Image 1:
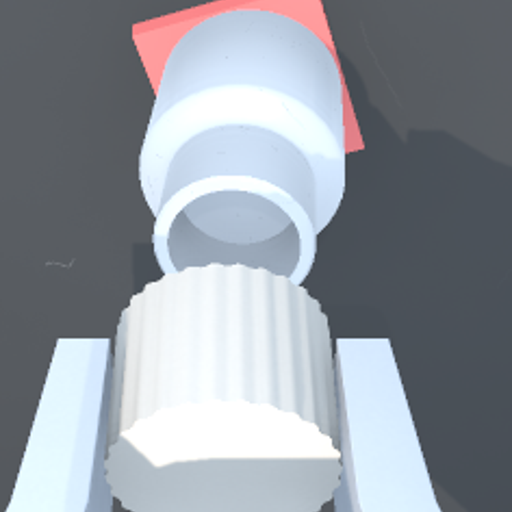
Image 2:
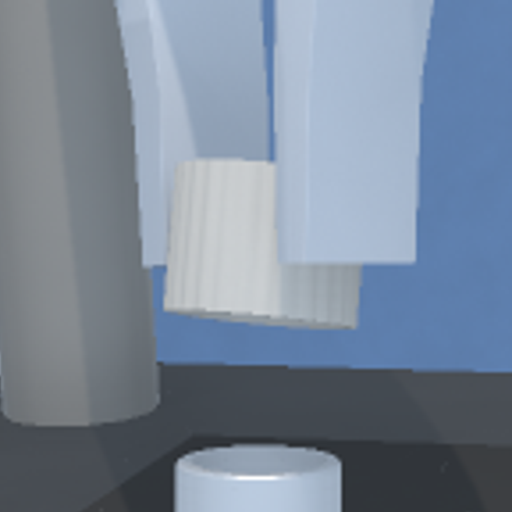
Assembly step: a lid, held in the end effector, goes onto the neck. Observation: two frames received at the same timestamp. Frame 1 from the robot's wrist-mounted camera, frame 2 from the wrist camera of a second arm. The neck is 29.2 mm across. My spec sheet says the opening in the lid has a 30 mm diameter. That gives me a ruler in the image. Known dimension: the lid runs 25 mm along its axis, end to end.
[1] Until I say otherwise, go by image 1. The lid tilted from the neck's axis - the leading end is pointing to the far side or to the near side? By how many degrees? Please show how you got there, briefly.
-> If it were straight, the lid would be seen about 40° from end-on
It's seen about 49° from end-on
Its tail end leans 49 - 40 = 9° to the far side, so its leading end points to the near side
Answer: Near side, 9°
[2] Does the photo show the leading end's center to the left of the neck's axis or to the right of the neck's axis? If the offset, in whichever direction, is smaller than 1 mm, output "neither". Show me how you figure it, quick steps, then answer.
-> Leading end at (223, 338), neck at (233, 246)
Gap along the axis ≈ 24.8 mm
Pushed straight on, it lands at (233, 247)
Its miss has a component of 0.2 px left
Scale that way ≈ 5.6 px/mm
Offset = 0.2 / 5.6 = 0.0 mm
Answer: neither
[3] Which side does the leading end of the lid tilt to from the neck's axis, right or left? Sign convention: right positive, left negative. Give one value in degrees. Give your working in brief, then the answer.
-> Leading end at (223, 338)
20 mm back along its center line: (223, 444)
If it were straight, that would be at (213, 429)
The difference has a component of 12.0 px right
At about 6.98 px/mm, that's 12.0 / 6.98 = 1.7 mm
Its tail end leans asin(1.7 / 20) = 5° that way, so its leading end points left
Answer: -5
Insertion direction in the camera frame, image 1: [0.07, -0.51, 0.86]
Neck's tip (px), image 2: (259, 460)
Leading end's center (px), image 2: (260, 320)
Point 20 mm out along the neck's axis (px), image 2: (259, 347)
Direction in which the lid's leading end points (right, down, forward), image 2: [-0.09, 1.00, 0.02]
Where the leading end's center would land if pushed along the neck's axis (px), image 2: (260, 460)
